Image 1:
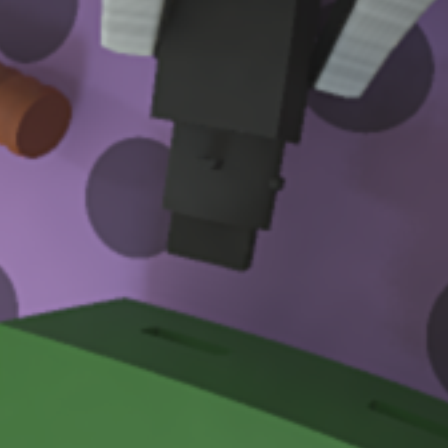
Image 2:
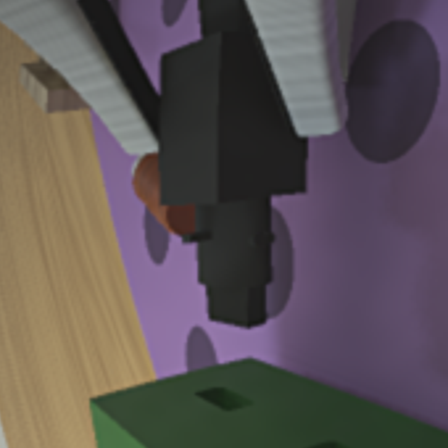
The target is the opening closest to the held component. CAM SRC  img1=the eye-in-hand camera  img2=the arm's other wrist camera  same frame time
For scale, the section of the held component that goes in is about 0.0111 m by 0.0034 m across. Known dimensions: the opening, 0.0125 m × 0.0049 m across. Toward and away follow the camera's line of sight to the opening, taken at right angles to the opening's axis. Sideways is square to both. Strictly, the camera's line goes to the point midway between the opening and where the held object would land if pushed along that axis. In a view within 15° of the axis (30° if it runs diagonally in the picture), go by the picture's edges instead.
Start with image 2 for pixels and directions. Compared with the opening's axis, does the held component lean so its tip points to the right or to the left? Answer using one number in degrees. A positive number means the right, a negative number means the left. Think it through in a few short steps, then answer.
Tip at [236, 321]
30 mm back along its center line: [232, 110]
If it were straight, that would be at [237, 110]
The difference has a component of 5.5 px to the left
At about 7.4 px/mm, that's 5.5 / 7.4 = 0.7 mm
Its tail end leans asin(0.7 / 30) = 1° that way, so its tip points to the right
Answer: 1
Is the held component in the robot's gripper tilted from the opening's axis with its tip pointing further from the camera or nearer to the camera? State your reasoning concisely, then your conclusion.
If it were straight, the held component would be seen about 79° from end-on
It's seen about 77° from end-on
Its tail end leans 79 - 77 = 2° nearer to the camera, so its tip points further from the camera
Answer: Further
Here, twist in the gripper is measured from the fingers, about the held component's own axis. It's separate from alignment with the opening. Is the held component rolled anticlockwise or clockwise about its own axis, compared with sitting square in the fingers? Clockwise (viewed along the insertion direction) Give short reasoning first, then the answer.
Across its tip, its midline runs from [227, 324] to [245, 319]
Square in the fingers, that would run from [231, 324] to [241, 319]
So it's rolled about 29° clockwise
Answer: Clockwise
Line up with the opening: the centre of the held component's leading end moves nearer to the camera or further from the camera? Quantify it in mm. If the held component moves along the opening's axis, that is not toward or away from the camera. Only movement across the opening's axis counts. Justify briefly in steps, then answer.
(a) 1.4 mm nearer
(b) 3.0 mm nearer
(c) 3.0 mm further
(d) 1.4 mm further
Image 2: tip at [236, 321], opening at [223, 398]
Image 1: tip at [207, 261], opening at [186, 340]
Let g be the gap along the axis, d the offset away from image 2's camera, and s the offset to the right in image 2
s ≈ 2.6 mm
In image 2 it looks 10.6 mm out along the axis: 0.96 g + 0.29 d = 10.6
In image 1 it looks 1.1 mm across the axis (right is positive): -0.64 d + 0.77 s = 1.1
Solving: g = 10.6 mm, d = 1.4 mm
Answer: a
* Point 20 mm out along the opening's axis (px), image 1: [210, 191]
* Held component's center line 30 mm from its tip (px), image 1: [241, 38]
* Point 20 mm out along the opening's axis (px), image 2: [215, 259]
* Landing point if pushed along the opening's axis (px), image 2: [241, 392]
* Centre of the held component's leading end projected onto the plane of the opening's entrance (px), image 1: [195, 336]
